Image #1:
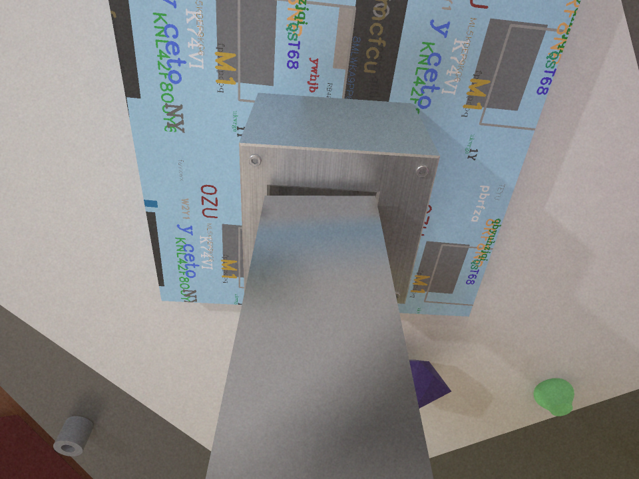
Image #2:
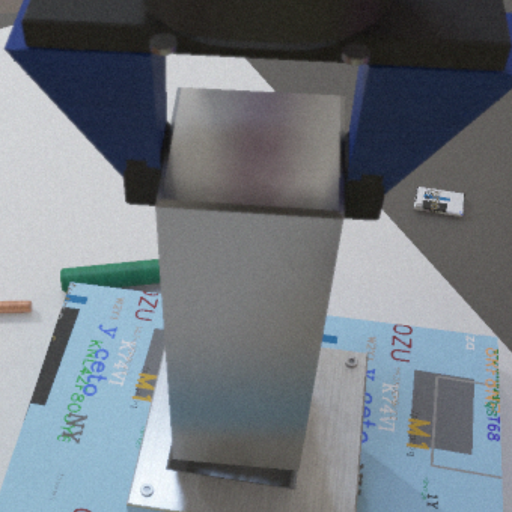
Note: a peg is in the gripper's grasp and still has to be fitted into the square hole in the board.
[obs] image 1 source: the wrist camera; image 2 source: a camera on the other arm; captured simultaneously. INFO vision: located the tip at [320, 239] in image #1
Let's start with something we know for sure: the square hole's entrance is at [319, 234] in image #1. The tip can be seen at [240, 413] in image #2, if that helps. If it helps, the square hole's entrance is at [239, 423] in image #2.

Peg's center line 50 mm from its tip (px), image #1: [319, 339]
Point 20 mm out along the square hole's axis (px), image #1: [319, 266]
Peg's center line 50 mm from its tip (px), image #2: [245, 317]
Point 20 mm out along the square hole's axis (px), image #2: [241, 390]
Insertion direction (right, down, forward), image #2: [0.03, 0.58, 0.81]
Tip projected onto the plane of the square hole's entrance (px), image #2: [239, 420]
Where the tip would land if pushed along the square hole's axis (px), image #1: [320, 232]

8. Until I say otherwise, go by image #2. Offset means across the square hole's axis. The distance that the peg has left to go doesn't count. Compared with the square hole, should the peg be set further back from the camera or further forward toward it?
Further forward

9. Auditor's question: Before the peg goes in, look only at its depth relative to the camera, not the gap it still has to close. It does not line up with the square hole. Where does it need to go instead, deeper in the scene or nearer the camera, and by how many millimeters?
Nearer the camera, 1.1 mm

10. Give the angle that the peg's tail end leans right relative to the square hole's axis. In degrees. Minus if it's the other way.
0

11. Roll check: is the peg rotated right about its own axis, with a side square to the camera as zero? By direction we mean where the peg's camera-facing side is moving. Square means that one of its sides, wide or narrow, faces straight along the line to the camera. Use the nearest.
No

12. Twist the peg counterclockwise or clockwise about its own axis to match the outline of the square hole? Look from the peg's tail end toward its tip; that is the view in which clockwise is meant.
Clockwise

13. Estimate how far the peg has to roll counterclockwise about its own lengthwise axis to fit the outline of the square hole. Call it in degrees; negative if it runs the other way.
-4
